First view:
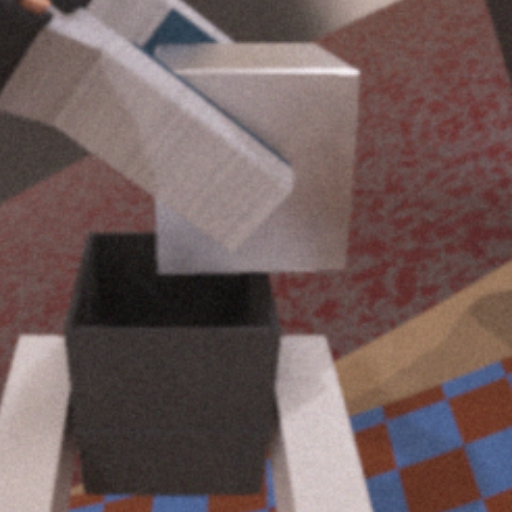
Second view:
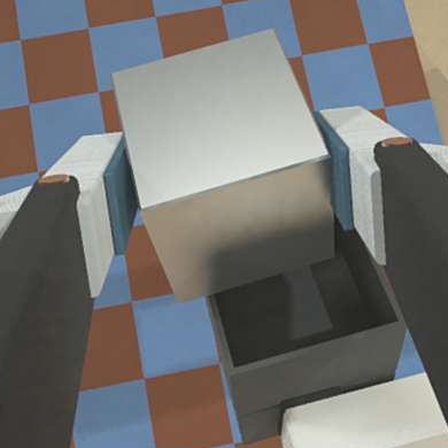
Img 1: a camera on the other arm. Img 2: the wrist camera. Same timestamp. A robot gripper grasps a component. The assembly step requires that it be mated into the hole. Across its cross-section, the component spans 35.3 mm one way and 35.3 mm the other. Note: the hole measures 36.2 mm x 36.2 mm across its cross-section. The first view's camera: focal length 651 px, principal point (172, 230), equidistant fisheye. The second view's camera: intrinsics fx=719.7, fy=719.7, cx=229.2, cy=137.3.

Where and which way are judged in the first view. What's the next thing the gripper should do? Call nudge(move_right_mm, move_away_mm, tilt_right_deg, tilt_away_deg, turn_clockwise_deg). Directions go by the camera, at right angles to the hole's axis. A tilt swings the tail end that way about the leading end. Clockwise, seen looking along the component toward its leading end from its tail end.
nudge(-14.4, -9.3, 2, -3, 0)

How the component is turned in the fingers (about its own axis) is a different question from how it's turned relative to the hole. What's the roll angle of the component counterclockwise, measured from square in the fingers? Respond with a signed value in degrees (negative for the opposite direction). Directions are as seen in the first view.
9

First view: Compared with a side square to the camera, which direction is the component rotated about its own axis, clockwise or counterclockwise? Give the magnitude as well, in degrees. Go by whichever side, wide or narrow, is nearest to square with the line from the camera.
counterclockwise, 6 deg

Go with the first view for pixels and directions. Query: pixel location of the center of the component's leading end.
(243, 235)

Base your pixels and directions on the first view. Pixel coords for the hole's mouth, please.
(172, 275)

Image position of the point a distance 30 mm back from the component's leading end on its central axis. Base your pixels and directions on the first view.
(245, 95)

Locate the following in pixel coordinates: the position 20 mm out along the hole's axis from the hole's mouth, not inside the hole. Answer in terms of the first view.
(172, 184)

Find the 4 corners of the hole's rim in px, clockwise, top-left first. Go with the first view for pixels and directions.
(93, 234), (252, 234), (273, 326), (71, 326)

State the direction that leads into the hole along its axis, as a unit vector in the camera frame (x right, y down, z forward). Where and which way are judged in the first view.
[0.00, 0.89, 0.45]

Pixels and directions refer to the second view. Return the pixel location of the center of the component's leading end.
(236, 215)

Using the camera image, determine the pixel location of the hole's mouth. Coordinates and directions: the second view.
(291, 271)

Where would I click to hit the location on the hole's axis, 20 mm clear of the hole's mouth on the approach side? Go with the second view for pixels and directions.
(289, 221)

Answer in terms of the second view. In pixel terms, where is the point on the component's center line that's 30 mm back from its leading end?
(218, 136)

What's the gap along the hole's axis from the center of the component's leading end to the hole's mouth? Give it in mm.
5 mm

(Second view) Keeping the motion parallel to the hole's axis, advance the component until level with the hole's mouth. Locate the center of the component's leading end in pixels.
(237, 226)

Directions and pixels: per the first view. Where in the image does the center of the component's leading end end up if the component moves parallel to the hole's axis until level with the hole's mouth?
(242, 255)
